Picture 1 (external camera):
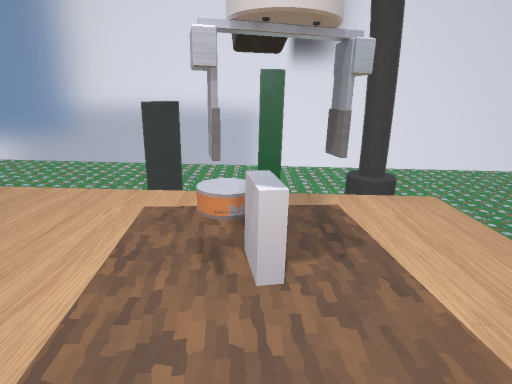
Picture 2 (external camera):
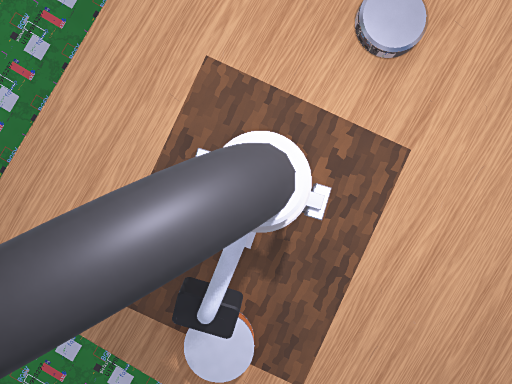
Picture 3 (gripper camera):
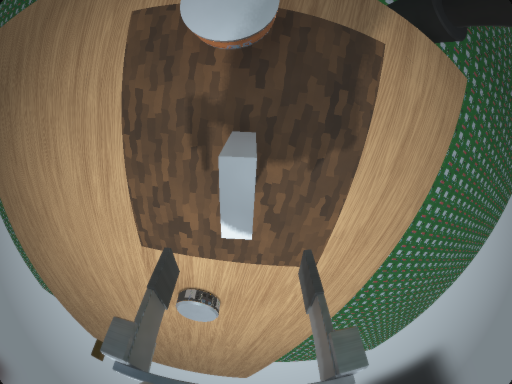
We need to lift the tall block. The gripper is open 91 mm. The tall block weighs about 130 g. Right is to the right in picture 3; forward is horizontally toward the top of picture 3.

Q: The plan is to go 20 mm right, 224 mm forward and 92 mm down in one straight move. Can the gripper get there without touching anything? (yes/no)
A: no
